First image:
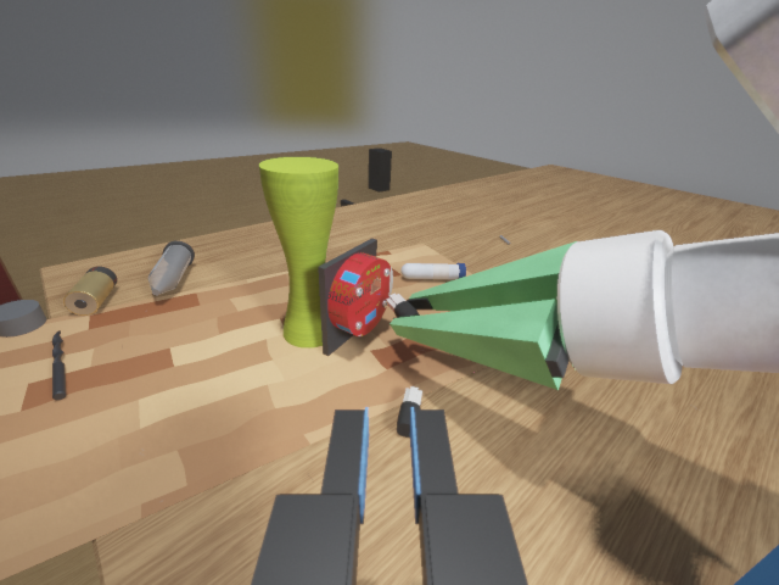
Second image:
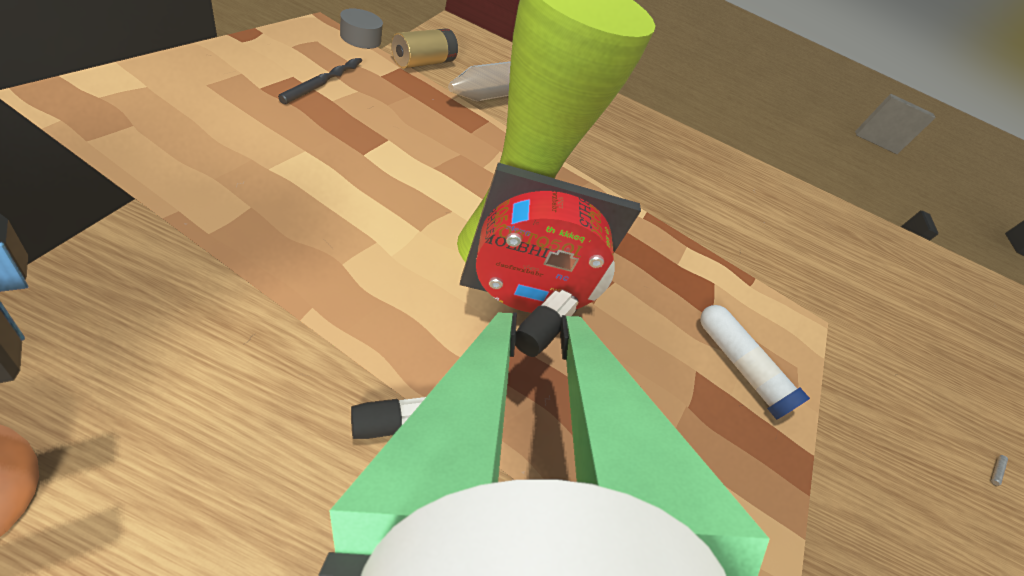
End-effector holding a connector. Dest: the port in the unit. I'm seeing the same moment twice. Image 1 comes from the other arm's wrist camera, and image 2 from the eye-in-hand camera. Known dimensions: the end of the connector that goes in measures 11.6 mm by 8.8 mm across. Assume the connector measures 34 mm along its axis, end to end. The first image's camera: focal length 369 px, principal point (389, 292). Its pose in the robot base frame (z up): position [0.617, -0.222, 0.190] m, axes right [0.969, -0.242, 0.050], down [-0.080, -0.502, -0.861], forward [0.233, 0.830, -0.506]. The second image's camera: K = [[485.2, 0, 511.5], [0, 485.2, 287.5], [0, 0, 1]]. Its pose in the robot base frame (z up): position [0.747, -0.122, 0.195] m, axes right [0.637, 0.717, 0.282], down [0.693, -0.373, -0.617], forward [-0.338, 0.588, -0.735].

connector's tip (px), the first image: (393, 299)
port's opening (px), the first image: (375, 286)
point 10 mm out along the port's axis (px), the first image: (386, 289)
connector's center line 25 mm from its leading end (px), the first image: (407, 315)
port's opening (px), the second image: (561, 261)
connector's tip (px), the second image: (565, 300)
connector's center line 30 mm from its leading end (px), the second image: (531, 338)
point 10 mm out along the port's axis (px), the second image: (561, 277)
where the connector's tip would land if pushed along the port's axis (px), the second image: (565, 279)
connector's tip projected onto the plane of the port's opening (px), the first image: (379, 294)
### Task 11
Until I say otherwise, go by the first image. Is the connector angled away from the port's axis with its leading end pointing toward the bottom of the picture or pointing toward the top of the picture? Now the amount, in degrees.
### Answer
up, 17°
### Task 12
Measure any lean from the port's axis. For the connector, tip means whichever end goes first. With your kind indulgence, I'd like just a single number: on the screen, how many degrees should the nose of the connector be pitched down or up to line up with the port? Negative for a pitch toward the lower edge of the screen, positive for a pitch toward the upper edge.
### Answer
-17°
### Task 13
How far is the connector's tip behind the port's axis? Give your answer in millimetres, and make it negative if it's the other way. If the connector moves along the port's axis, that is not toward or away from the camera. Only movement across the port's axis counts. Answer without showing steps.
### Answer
+11
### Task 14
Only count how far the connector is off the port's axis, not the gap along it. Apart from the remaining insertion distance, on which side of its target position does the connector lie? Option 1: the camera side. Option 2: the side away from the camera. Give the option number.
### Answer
2
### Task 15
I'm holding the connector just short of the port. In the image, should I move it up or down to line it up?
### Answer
up
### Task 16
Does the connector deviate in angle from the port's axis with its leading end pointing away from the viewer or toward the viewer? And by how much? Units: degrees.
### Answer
away, 27°
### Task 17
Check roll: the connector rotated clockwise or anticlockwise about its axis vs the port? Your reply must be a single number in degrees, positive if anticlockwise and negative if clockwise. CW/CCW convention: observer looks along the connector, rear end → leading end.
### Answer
+16
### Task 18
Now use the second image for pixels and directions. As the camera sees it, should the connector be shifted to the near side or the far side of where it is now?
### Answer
the near side
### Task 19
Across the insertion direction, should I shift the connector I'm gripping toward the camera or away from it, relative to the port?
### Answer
I should shift it toward the camera.
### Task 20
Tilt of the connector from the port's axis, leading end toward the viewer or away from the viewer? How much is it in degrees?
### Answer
away, 13°
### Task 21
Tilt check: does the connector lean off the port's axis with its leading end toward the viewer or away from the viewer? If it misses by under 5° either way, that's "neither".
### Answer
away
